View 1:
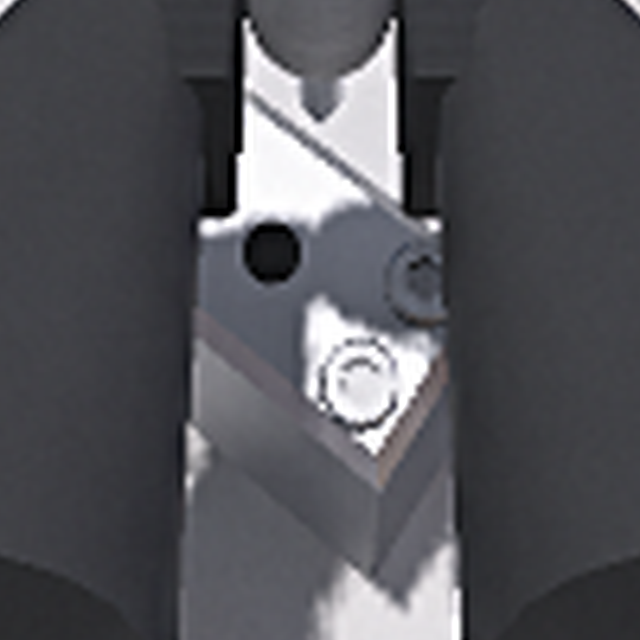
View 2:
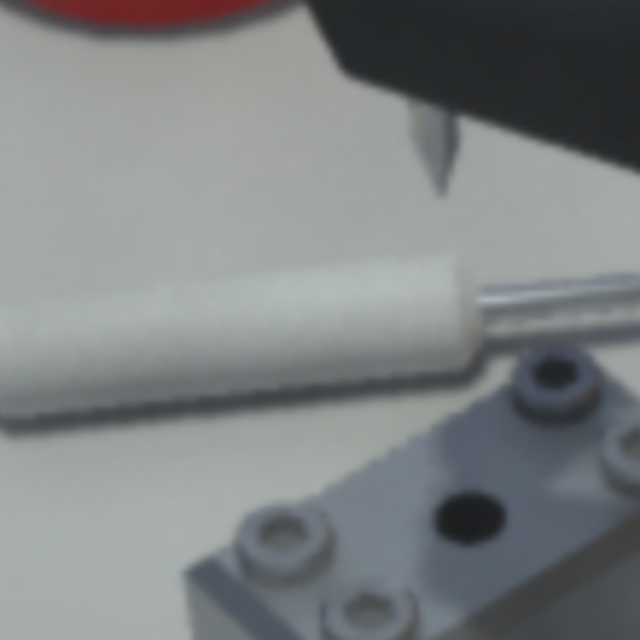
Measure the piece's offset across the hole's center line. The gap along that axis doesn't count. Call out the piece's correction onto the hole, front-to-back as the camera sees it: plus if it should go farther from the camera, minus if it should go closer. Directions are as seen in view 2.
-4.6 mm
